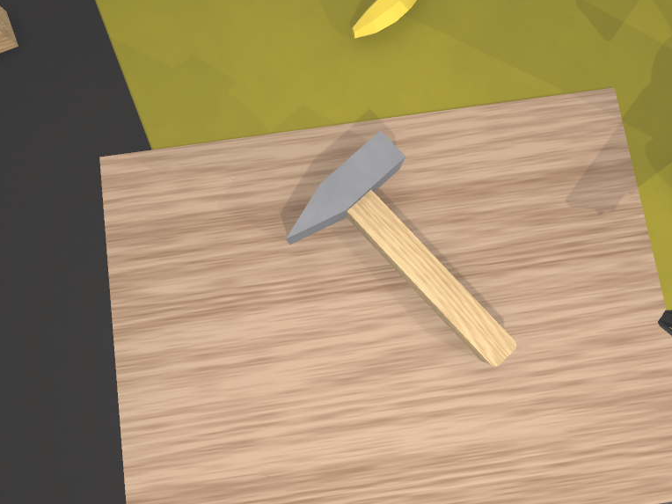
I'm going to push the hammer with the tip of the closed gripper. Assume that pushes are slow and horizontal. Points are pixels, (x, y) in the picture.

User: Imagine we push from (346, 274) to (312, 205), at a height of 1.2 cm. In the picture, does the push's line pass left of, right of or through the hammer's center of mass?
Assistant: Left of it

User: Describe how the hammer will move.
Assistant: It slides, and turns clockwise by about 20° (seen from above).
